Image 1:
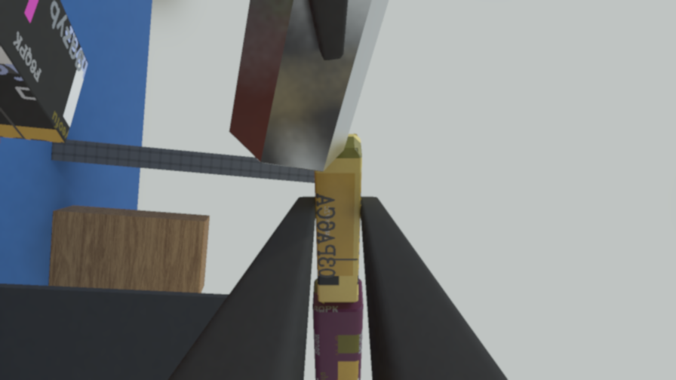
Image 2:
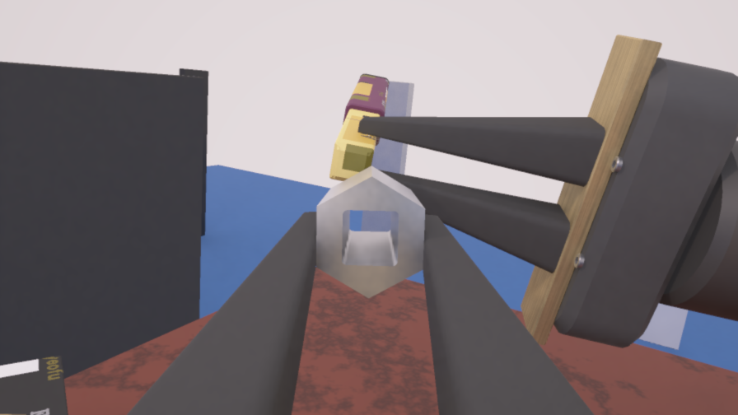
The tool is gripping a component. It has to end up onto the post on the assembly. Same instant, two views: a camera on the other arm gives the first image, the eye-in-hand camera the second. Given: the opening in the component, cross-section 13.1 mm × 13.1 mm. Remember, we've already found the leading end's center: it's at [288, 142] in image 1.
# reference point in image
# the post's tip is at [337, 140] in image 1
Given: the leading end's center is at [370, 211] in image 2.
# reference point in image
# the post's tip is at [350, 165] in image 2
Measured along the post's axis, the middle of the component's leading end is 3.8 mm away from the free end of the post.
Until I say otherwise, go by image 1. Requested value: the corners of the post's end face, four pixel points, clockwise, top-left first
[319, 132], [356, 132], [358, 149], [317, 149]
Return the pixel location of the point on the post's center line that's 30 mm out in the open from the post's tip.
[337, 25]
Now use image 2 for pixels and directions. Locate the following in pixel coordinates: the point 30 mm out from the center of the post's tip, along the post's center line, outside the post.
[340, 200]
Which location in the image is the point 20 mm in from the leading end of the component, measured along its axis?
[370, 221]
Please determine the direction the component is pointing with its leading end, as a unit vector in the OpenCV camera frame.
[0.00, -0.13, 0.99]
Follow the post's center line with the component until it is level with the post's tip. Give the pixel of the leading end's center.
[371, 206]
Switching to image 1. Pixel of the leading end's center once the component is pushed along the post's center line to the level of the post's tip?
[288, 155]
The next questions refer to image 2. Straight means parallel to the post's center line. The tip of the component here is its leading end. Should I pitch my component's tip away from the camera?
No.
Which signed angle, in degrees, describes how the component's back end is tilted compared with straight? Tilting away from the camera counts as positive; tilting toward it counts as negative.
-15°
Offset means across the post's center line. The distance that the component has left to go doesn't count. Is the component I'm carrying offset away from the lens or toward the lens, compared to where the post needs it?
It's offset away from the lens.
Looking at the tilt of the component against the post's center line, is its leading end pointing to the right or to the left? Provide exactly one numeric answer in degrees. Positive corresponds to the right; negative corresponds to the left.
0
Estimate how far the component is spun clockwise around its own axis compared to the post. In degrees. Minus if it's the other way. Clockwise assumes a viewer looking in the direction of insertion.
-10
